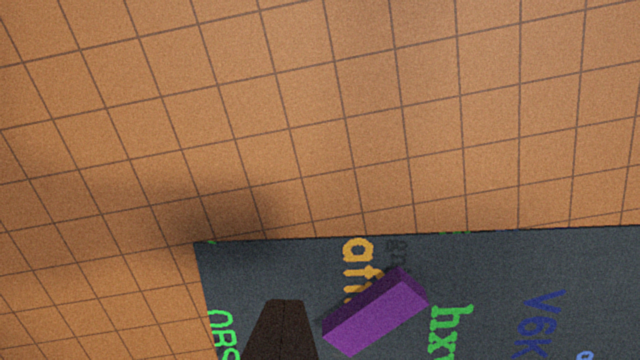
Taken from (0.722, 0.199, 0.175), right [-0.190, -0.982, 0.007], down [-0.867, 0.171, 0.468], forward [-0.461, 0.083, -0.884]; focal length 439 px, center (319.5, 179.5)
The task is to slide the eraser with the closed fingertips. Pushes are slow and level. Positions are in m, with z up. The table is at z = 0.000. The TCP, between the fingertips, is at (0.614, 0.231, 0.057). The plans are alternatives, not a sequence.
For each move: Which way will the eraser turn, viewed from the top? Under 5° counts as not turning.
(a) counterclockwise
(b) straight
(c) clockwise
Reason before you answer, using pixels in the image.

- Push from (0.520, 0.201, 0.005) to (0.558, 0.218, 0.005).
Center of mass: (373, 312)
Path: (382, 354) to (341, 307)
Looking along the push, its line passes 0.012 m left of the center of mass.
Pushing on the left turns it clockwise.
Answer: c

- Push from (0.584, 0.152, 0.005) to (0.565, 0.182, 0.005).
Center of mass: (373, 312)
Path: (467, 246) to (409, 287)
The line of the push goes through the center of mass.
That leaves almost no lever to turn it.
Answer: b

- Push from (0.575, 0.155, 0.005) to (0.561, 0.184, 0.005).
Center of mass: (373, 312)
Path: (461, 262) to (406, 292)
The line of the push goes through the center of mass.
That leaves almost no lever to turn it.
Answer: b

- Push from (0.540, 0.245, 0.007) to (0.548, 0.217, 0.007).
Center of mass: (373, 312)
Path: (297, 342) to (346, 324)
The line of the push goes through the center of mass.
That leaves almost no lever to turn it.
Answer: b

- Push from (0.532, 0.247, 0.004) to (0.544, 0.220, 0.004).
Center of mass: (373, 312)
Path: (297, 349) to (342, 326)
The line of the push goes through the center of mass.
That leaves almost no lever to turn it.
Answer: b
